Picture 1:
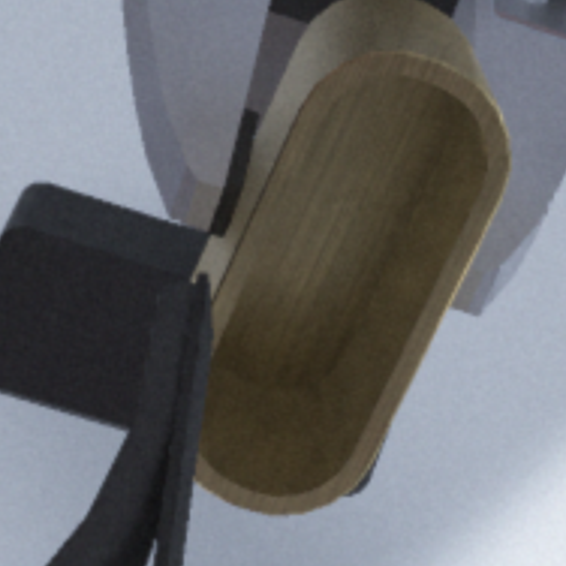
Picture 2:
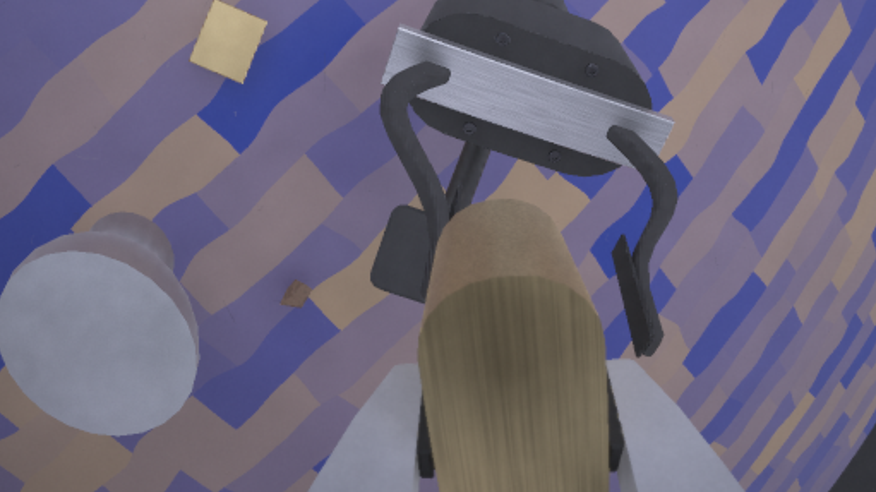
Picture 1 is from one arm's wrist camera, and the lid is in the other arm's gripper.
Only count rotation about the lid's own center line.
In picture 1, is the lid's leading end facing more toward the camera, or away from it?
toward
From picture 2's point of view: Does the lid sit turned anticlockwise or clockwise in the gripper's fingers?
anticlockwise
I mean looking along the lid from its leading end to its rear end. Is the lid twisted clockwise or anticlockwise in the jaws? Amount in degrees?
6° clockwise
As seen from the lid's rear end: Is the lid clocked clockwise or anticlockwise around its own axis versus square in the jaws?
anticlockwise
